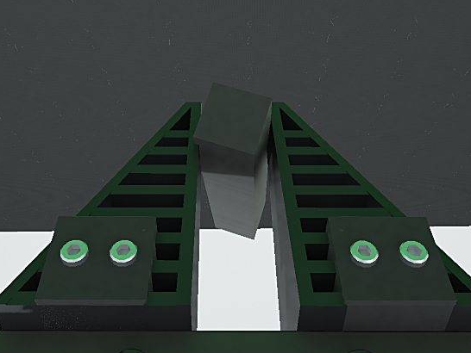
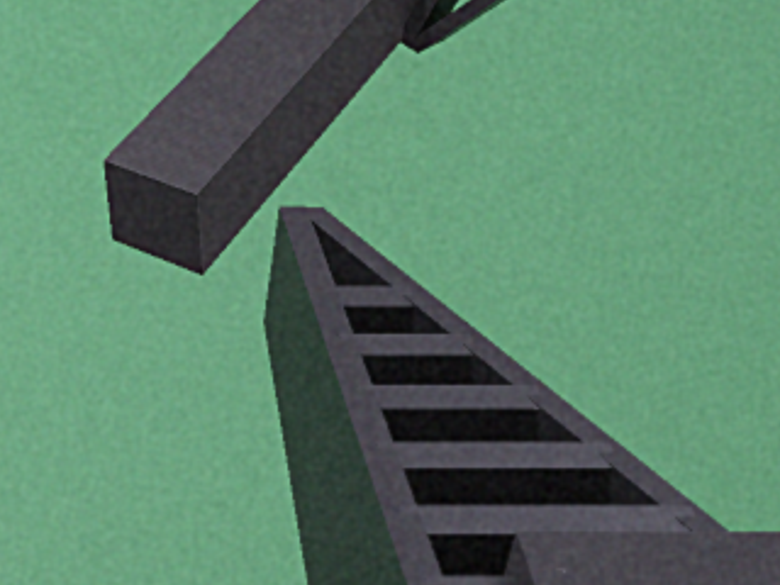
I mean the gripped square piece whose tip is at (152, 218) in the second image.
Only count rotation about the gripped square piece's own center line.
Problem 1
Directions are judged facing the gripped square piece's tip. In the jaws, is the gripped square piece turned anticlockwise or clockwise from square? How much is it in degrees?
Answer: 18.3 degrees anticlockwise
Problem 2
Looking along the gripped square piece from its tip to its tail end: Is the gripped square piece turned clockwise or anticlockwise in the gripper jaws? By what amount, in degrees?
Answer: 18.3 degrees anticlockwise
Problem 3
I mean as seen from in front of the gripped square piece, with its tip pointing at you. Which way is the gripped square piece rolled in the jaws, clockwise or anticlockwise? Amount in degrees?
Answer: 18.3 degrees anticlockwise
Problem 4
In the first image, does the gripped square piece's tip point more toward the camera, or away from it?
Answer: Away
